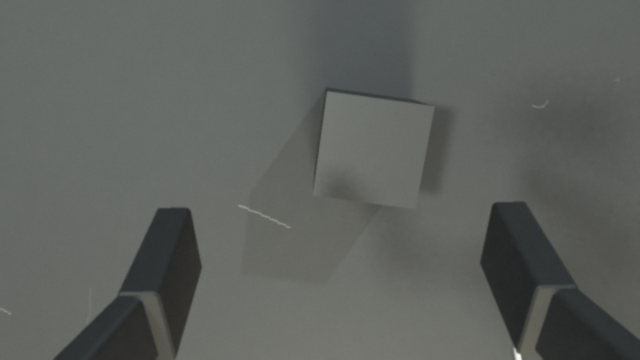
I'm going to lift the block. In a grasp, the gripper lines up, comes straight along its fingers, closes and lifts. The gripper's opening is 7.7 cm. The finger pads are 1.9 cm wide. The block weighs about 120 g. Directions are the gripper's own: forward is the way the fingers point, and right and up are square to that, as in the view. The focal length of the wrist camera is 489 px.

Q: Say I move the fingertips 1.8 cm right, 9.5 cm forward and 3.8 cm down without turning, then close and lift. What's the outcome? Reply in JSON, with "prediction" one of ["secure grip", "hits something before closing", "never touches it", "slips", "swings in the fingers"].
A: {"prediction": "secure grip"}

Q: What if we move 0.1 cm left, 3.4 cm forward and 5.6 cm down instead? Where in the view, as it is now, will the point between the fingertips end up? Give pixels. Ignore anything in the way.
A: (335, 295)

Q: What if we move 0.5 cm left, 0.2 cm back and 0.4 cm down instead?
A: (323, 254)
